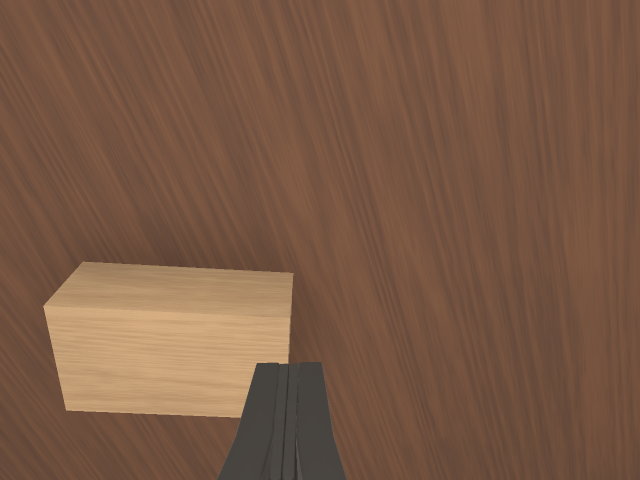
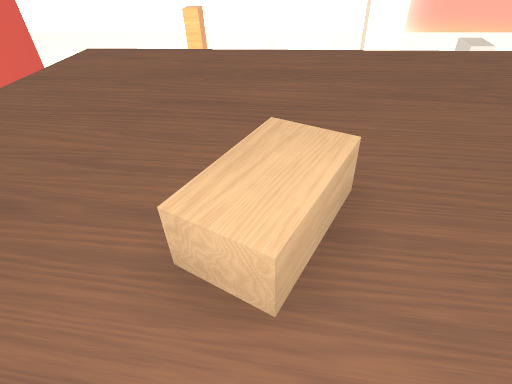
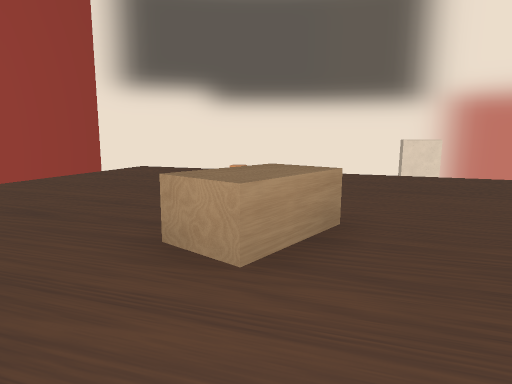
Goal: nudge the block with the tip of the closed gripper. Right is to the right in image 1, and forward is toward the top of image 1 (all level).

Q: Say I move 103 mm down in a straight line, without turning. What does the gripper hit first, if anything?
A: Nothing
